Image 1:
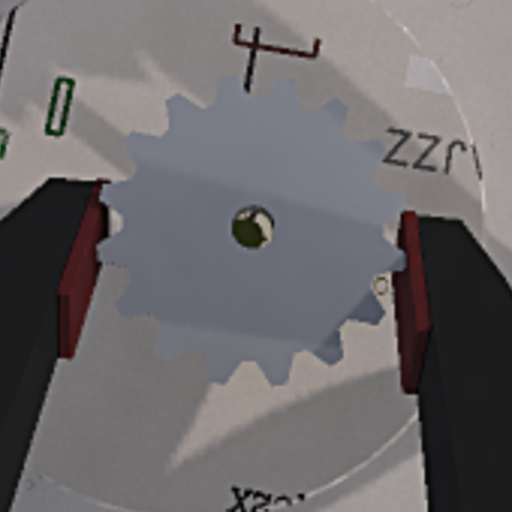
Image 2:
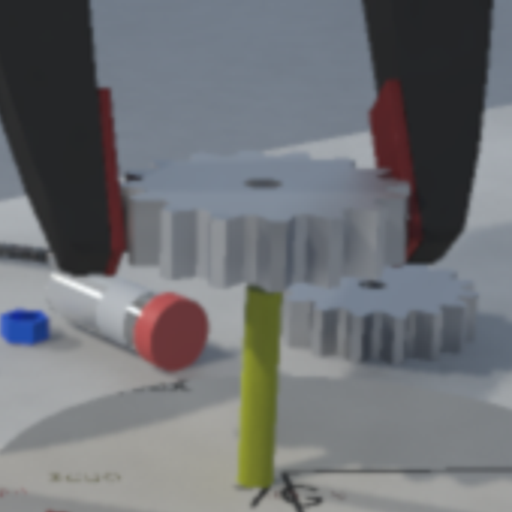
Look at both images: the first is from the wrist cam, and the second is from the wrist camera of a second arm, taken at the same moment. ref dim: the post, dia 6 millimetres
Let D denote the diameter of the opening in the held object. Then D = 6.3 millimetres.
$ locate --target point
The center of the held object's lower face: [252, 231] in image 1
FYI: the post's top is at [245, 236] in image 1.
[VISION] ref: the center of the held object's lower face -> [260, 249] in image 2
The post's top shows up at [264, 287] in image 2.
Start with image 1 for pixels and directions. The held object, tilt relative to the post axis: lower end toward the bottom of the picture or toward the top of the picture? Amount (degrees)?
0 degrees
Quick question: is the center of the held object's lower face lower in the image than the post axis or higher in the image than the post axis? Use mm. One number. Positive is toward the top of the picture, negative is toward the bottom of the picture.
0.3
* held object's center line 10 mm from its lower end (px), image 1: [253, 227]
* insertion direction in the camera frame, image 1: [-0.02, 0.18, 0.98]
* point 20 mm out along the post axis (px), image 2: [269, 165]
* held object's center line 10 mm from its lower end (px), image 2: [262, 187]
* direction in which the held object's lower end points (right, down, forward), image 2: [0.02, 0.94, 0.33]
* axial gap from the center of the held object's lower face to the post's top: 6.6 mm
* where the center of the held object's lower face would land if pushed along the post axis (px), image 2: [258, 288]
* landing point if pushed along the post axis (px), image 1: [251, 234]
